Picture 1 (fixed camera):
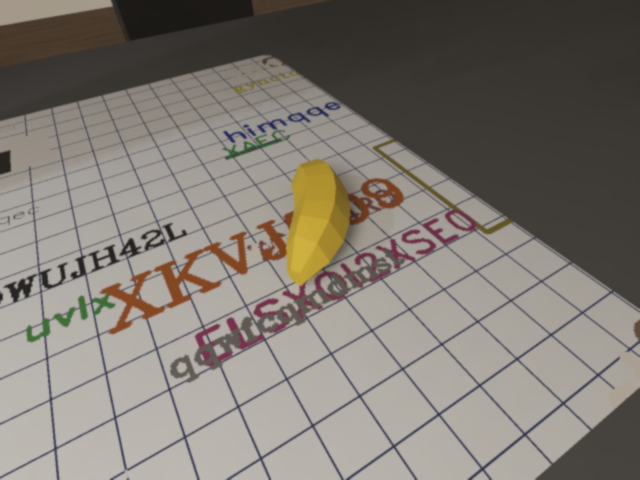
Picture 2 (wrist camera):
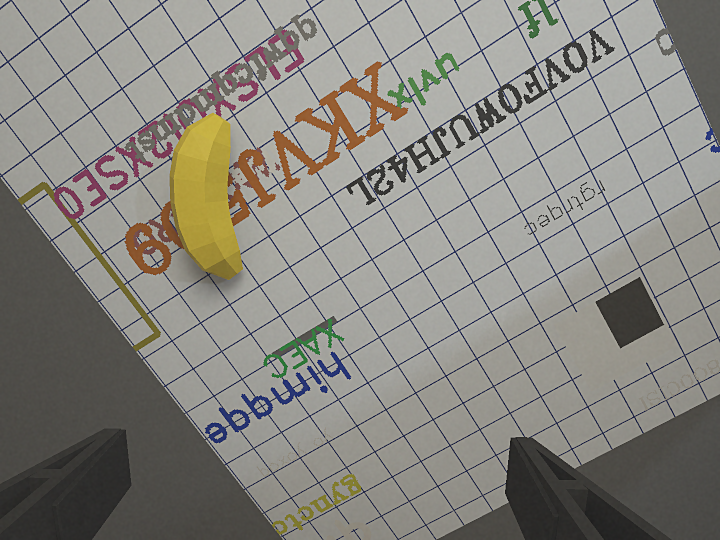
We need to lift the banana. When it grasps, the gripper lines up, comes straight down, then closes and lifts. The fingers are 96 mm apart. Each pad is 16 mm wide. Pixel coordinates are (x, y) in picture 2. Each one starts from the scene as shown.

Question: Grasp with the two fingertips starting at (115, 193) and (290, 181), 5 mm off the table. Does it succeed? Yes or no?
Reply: Yes

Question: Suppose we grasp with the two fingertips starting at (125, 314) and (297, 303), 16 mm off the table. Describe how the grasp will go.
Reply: The fingers miss it, and close on air.

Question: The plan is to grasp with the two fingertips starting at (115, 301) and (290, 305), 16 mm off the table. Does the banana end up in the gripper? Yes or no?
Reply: No

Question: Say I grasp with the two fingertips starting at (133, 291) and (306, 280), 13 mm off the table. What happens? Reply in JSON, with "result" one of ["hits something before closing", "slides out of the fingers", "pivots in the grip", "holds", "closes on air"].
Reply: {"result": "slides out of the fingers"}

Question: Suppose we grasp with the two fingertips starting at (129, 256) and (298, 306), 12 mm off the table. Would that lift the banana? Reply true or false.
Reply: false

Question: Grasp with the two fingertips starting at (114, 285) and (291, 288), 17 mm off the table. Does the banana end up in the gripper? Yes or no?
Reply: No

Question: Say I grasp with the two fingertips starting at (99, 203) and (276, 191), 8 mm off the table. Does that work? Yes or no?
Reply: Yes

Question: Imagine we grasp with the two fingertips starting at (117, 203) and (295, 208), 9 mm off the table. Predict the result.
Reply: It's held firmly, and lifts cleanly.

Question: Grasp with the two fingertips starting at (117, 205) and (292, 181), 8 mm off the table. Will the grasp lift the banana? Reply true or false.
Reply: true

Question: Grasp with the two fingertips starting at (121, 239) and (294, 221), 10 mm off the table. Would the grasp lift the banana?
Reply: Yes.
